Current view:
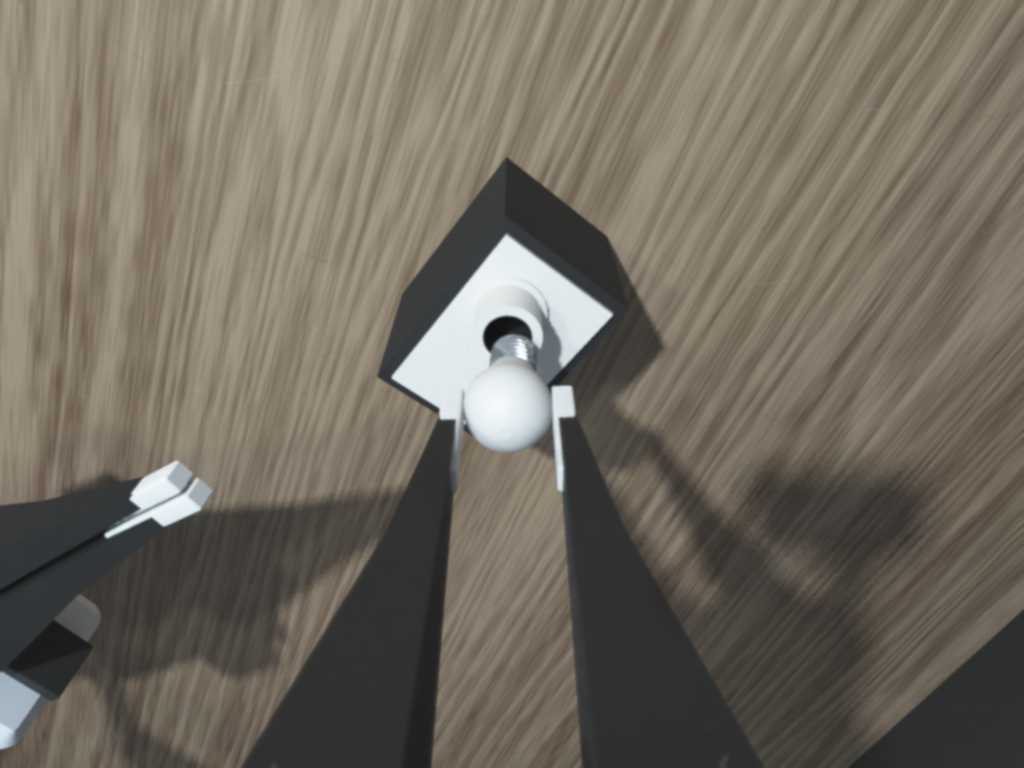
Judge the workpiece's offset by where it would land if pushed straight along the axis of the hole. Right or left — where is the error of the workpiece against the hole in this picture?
Right
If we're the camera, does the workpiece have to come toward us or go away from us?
toward us
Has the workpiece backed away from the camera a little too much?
Yes
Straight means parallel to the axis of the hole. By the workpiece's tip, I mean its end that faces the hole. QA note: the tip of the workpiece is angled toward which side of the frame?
Right
